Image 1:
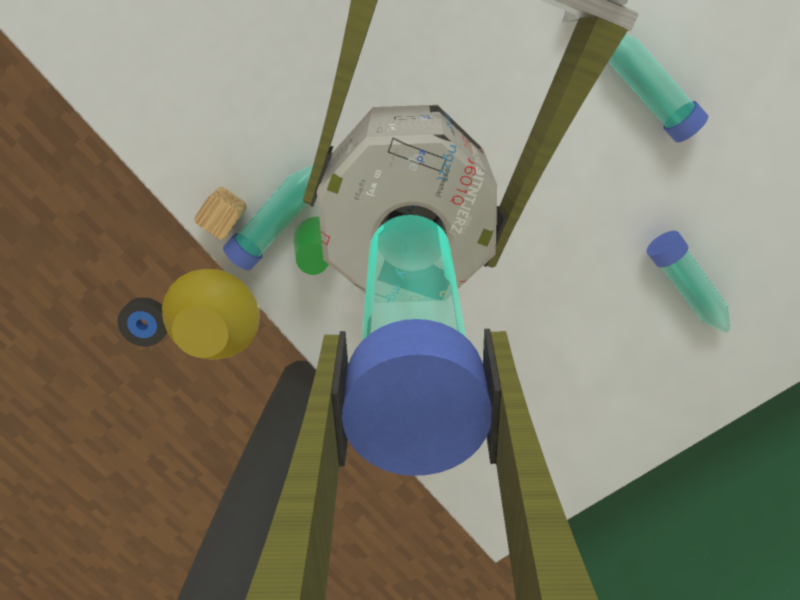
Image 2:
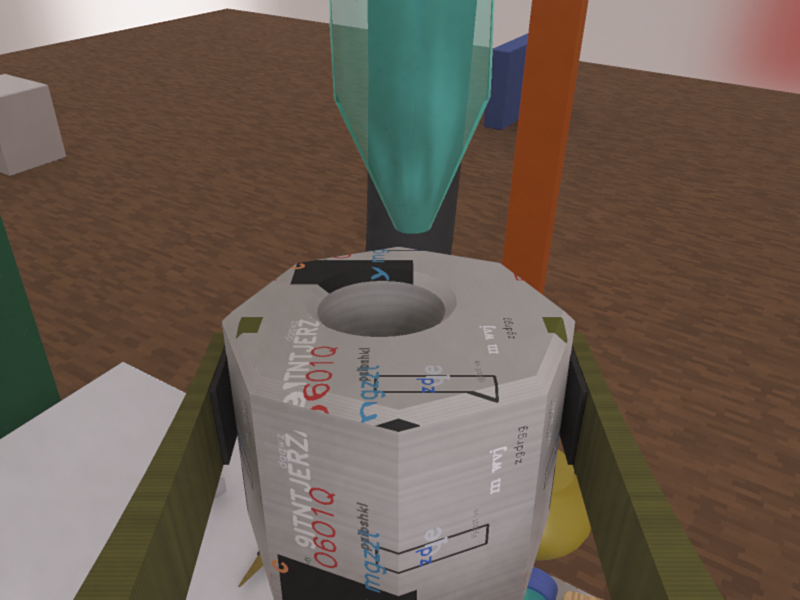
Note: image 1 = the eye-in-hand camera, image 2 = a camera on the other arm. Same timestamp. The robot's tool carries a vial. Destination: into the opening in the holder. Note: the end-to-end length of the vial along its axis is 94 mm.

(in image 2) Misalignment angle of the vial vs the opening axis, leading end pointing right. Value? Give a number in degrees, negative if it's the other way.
1
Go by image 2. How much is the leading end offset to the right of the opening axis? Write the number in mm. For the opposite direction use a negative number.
5.4
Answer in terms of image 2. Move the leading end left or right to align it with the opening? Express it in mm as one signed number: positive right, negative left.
-5.4
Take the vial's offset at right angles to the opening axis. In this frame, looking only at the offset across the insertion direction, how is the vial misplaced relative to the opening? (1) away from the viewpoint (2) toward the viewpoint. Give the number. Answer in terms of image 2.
2
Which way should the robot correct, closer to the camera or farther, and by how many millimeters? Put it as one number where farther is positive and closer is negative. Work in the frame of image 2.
+11.0 mm
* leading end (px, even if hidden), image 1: (408, 226)
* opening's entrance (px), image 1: (412, 241)
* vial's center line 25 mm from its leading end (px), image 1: (410, 260)
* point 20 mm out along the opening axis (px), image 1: (412, 265)
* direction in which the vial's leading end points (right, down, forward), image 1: [0.00, -0.46, 0.89]
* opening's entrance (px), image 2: (381, 299)
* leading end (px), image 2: (412, 227)
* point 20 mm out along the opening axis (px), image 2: (379, 194)
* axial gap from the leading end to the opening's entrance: 18.3 mm
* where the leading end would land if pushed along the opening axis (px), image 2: (411, 328)
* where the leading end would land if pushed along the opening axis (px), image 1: (408, 206)
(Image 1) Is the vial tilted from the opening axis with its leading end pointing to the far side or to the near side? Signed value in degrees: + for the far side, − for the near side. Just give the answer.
0
